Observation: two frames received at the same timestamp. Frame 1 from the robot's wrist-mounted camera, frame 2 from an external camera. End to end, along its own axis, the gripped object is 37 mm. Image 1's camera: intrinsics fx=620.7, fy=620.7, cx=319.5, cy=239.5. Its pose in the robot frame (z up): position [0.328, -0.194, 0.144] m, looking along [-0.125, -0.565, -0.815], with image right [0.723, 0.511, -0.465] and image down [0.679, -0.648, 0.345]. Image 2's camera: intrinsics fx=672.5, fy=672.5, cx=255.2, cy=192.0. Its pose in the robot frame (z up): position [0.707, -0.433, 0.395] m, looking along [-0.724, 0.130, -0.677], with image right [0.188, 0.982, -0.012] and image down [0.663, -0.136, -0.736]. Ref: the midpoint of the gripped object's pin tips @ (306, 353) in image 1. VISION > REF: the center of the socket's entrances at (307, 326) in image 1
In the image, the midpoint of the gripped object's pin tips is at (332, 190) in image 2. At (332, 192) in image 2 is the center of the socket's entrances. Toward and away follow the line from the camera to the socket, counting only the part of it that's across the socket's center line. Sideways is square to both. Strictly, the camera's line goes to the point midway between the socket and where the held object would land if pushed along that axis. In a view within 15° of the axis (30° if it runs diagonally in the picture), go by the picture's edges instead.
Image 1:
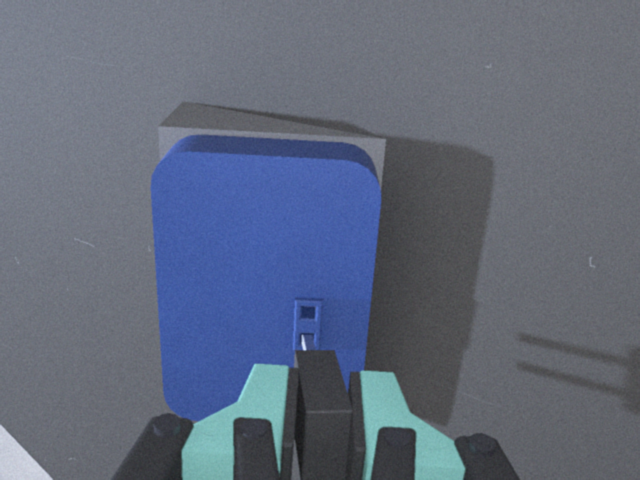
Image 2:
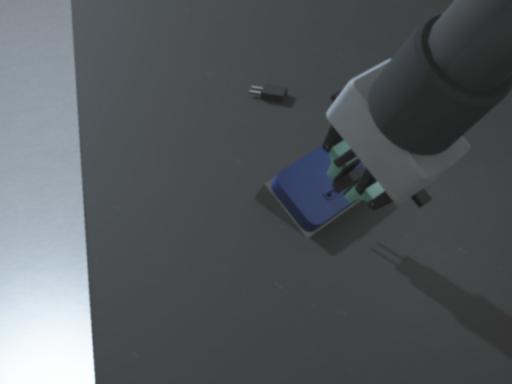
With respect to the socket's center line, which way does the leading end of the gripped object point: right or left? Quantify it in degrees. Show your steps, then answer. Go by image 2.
Leading end at (332, 190)
30 mm back along its center line: (353, 176)
If it were straight, that would be at (348, 174)
The difference has a component of 5.8 px right
At about 1.31 px/mm, that's 5.8 / 1.31 = 4.4 mm
Its tail end leans asin(4.4 / 30) = 8° that way, so its leading end points left
=> 8° left

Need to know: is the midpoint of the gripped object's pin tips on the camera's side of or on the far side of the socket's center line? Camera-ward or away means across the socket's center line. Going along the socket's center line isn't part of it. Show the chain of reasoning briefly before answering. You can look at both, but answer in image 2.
Image 2: leading end at (332, 190), socket at (332, 192)
Image 1: leading end at (306, 353), socket at (307, 326)
Let g be the gap along the axis, d the offset away from image 2's camera, and s the offset to the right in image 2
s ≈ -0.7 mm
In image 2 it looks 1.1 mm out along the axis: 0.58 g + 0.81 d = 1.1
In image 1 it looks 6.6 mm out along the axis: 0.54 g - 0.83 d - 0.16 s = 6.6
Solving: g = 6.7 mm, d = -3.4 mm
=> camera's side

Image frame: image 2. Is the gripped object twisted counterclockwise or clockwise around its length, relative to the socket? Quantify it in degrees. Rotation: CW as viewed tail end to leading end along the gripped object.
1° clockwise
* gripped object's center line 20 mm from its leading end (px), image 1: (316, 399)
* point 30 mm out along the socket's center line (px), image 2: (347, 175)
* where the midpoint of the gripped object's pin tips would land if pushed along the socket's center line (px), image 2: (329, 194)
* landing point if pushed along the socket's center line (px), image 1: (307, 338)

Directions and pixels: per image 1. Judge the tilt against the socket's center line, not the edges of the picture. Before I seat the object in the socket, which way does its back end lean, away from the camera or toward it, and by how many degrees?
Toward the camera, by 5 degrees.
